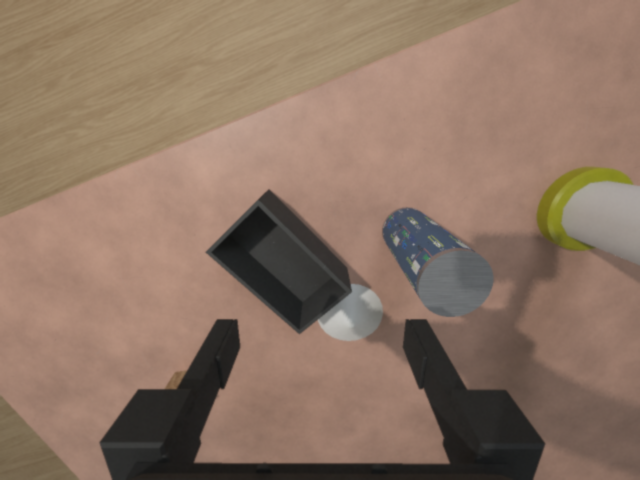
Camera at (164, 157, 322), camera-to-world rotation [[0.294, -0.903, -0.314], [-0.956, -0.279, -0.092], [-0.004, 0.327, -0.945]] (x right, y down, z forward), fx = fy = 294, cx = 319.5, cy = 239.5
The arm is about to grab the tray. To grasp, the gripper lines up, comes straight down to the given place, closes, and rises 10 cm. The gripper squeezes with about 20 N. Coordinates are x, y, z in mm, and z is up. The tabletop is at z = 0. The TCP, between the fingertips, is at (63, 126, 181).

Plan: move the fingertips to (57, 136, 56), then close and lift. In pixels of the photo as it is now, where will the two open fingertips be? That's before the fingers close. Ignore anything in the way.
(261, 254) and (357, 254)

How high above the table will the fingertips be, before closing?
56 mm

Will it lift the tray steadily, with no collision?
Yes

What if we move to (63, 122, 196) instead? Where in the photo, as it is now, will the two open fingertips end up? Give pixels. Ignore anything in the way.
(239, 353) and (418, 353)

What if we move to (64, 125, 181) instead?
(240, 331) and (405, 331)
